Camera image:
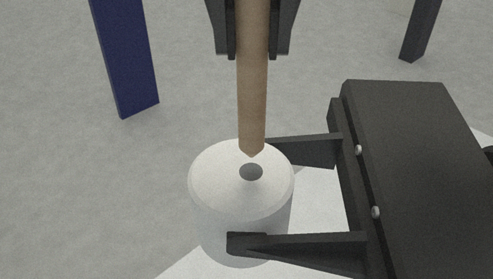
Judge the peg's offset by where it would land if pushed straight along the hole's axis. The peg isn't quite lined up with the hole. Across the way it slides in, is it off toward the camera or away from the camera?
toward

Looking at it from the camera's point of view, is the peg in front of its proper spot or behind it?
front

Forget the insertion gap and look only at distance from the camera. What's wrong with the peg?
Too close to the camera.
